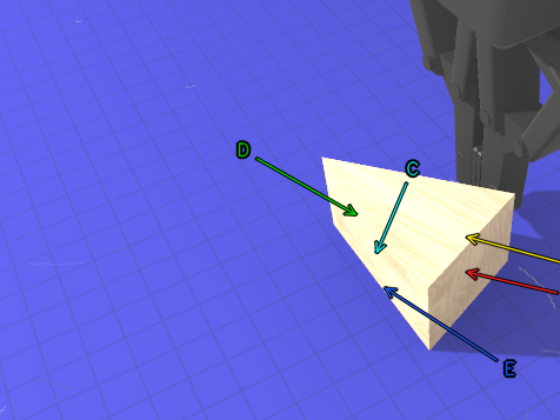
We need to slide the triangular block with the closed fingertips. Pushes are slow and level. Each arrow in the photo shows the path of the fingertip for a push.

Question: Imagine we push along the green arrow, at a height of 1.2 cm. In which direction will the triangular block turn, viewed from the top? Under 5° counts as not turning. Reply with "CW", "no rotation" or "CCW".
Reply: no rotation
